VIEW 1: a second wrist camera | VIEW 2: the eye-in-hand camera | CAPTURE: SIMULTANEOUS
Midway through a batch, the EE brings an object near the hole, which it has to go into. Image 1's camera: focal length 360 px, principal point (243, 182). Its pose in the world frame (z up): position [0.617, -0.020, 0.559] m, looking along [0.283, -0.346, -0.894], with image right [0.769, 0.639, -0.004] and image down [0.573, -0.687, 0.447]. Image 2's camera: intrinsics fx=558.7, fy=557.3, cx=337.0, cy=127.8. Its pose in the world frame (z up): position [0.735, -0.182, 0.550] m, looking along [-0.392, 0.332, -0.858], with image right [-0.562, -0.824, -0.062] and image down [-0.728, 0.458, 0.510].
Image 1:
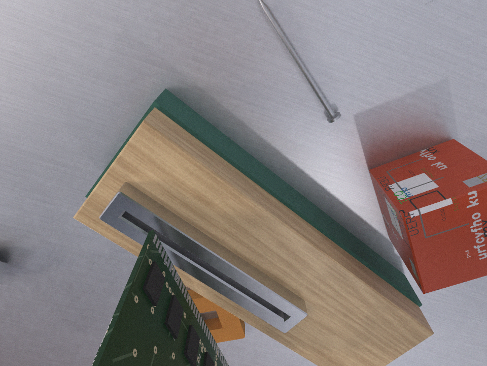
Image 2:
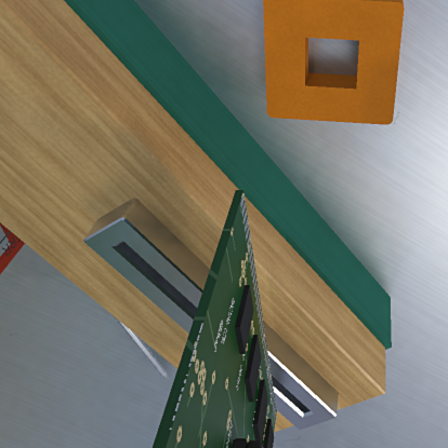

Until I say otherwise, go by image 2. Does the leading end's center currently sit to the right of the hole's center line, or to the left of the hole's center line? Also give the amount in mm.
6.8 mm right
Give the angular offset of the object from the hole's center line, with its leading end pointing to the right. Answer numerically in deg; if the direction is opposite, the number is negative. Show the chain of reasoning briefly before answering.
Leading end at (259, 314)
20 mm back along its center line: (243, 393)
If it were straight, that would be at (240, 395)
The difference has a component of 2.6 px to the right
At about 5.12 px/mm, that's 2.6 / 5.12 = 0.5 mm
Its back end leans asin(0.5 / 20) = 1° that way, so its leading end points to the left
Answer: -1
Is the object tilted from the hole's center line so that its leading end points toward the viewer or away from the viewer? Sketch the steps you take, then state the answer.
If it were straight, the object would be seen about 50° from end-on
It's seen about 48° from end-on
Its back end leans 50 - 48 = 2° toward the viewer, so its leading end points away from the viewer
Answer: Away
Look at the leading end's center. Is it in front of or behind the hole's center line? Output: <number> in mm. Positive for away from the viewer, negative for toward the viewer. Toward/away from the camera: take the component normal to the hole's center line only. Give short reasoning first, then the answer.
Image 2: leading end at (259, 314), hole at (222, 338)
Image 1: leading end at (193, 305), hole at (211, 270)
Let g be the gap along the axis, d the offset away from image 2's camera, and s the offset to the right in image 2
s ≈ 6.8 mm
In image 2 it looks -6.7 mm out along the axis: 0.8 g + 0.6 d - 0.02 s = -6.7
In image 1 it looks 12.6 mm out along the axis: 0.65 g - 0.75 d + 0.12 s = 12.6
Solving: g = 2.2 mm, d = -13.8 mm
Answer: -13.8
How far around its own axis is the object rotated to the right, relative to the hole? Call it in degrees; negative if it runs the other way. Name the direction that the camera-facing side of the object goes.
32
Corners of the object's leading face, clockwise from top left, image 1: (151, 234), (155, 232), (227, 362), (223, 363)
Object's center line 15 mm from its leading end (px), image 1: (186, 343)
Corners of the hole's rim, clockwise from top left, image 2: (117, 249), (125, 245), (309, 411), (302, 414)
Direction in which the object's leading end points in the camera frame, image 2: [0.03, -0.48, 0.88]
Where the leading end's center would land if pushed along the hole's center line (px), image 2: (260, 307)
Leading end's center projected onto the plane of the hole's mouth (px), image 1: (194, 301)
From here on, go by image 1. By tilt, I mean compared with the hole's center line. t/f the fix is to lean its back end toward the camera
true
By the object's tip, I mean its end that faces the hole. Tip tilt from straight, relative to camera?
3° toward the camera.
